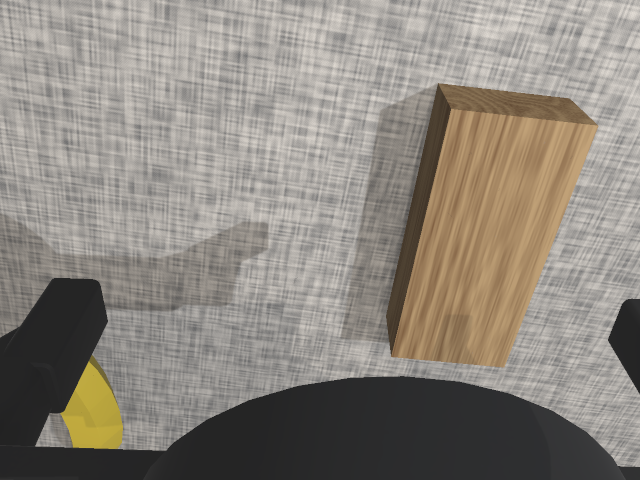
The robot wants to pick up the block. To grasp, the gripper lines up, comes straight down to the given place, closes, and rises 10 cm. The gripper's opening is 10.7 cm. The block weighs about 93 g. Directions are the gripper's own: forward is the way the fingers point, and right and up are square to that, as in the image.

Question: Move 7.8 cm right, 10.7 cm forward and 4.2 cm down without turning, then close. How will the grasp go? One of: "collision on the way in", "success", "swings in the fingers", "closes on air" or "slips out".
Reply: success
